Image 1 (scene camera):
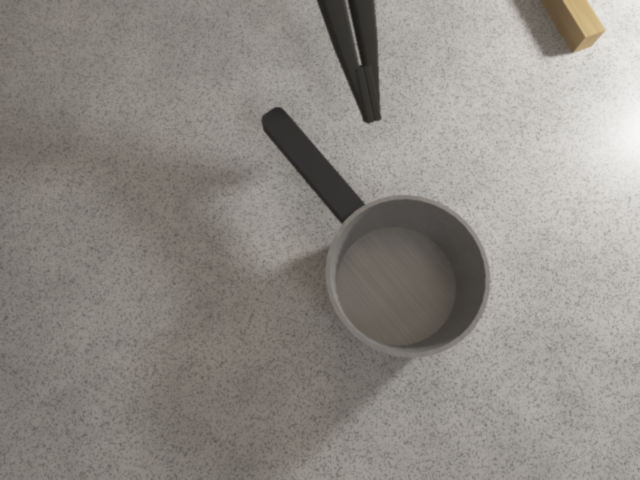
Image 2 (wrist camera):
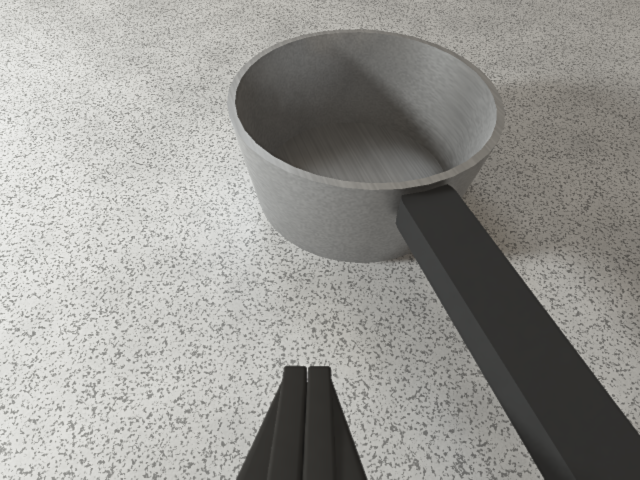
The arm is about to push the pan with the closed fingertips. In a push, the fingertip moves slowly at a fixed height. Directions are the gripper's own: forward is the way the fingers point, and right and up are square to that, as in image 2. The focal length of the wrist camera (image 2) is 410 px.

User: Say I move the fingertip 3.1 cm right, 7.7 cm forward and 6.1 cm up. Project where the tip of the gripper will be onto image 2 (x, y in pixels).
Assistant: [385, 154]

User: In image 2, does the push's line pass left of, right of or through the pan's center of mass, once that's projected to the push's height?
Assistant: Right of it

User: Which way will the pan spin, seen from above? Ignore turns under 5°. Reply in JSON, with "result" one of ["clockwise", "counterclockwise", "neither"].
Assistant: {"result": "counterclockwise"}

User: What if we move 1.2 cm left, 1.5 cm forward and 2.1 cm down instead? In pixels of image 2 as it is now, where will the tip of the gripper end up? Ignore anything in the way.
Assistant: [271, 415]
